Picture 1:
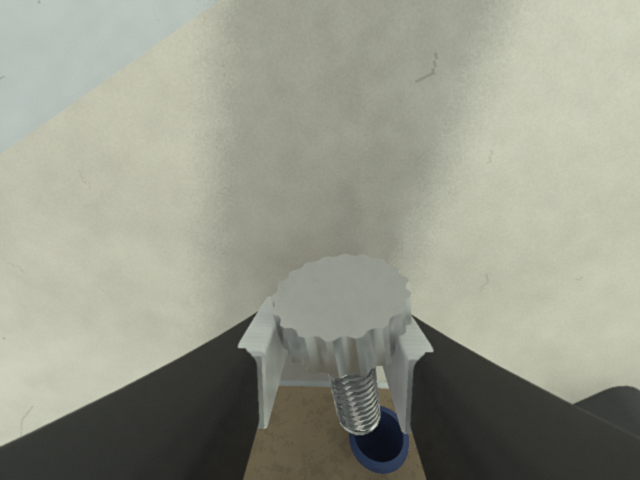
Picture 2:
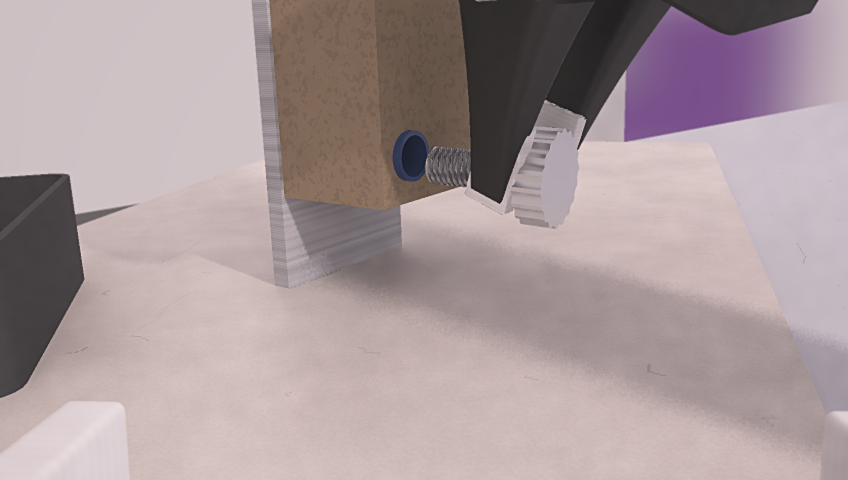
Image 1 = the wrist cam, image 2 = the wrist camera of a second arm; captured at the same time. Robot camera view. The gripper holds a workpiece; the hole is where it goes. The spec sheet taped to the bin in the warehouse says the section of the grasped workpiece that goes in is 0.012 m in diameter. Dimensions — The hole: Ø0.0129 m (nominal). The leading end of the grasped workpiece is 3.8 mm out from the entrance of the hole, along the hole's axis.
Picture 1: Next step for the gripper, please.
Tilt the workpiece's rear end 5 degrees to the right and 2 degrees toward the viewer, pivoting on its tip. Move the workpiece 5 mm to the right and 3 mm toward the viewer. Then push it straight in.
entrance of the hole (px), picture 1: [378, 434]
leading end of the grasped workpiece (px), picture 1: [358, 413]
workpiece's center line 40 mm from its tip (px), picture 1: [339, 295]
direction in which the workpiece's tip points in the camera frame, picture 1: [0.16, 0.89, 0.43]
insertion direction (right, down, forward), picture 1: [0.08, 0.87, 0.48]
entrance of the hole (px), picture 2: [414, 156]
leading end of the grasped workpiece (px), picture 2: [434, 164]
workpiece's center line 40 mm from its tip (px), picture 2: [554, 178]
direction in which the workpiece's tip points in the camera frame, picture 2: [-0.86, -0.14, 0.49]
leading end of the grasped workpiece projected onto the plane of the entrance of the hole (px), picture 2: [424, 163]
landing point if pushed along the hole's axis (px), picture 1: [358, 421]
